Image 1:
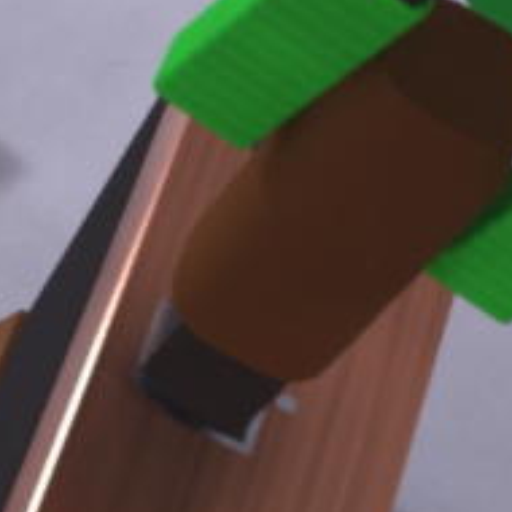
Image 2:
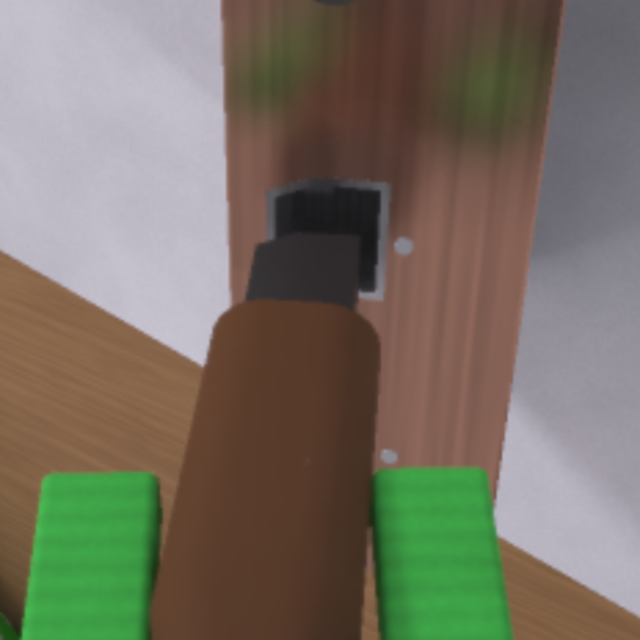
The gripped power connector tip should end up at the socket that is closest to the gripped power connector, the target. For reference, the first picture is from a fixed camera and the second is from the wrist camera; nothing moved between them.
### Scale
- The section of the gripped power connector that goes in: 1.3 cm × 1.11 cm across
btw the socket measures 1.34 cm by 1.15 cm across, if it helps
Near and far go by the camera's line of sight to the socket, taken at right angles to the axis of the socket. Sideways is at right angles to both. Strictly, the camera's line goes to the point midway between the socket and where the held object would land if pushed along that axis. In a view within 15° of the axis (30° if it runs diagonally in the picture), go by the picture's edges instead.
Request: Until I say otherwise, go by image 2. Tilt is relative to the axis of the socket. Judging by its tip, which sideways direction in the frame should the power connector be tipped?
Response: Right
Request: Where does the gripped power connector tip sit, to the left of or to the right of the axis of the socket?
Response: Left
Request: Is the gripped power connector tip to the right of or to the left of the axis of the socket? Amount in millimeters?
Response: Left, 1 mm
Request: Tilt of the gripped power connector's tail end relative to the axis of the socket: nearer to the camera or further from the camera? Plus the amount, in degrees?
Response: Further, 2.7°
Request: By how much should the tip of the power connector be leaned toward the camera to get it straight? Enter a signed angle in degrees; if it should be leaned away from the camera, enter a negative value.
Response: -2.7°
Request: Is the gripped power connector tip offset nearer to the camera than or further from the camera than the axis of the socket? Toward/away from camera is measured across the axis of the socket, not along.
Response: Further
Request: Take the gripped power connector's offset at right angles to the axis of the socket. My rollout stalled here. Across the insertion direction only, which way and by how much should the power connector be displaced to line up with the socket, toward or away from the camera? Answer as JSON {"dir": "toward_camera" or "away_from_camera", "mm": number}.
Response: {"dir": "toward_camera", "mm": 3}
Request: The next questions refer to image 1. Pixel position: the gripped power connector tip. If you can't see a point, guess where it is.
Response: (204,359)
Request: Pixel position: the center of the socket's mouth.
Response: (208,368)
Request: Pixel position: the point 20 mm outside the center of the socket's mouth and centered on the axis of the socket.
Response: (286,256)
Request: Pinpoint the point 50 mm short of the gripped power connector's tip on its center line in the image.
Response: (446,89)
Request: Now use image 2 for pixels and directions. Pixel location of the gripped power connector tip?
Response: (307,279)
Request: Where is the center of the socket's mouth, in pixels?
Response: (326,238)
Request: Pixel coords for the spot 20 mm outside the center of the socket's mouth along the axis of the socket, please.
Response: (297,349)
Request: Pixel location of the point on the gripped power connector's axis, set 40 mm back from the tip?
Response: (265,570)
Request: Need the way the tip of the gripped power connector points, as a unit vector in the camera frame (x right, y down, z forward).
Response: [0.11, -0.66, 0.75]
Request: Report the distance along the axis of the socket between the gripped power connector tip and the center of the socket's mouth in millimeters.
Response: 4 mm
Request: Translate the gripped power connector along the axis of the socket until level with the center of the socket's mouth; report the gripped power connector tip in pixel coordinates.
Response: (313,257)
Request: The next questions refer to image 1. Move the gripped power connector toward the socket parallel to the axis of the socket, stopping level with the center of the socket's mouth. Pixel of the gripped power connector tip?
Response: (188,382)
